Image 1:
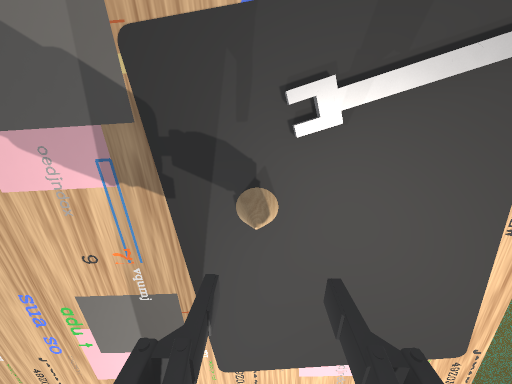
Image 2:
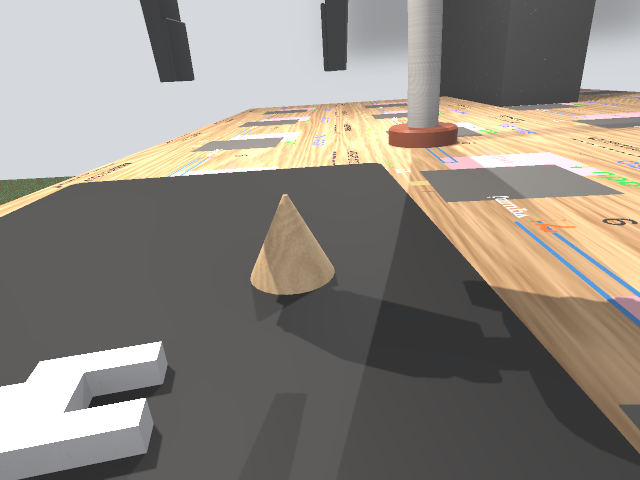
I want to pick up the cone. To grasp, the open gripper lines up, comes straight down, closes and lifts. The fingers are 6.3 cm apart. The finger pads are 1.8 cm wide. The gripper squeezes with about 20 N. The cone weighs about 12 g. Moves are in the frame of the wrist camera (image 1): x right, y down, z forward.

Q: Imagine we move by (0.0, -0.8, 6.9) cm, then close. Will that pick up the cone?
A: No
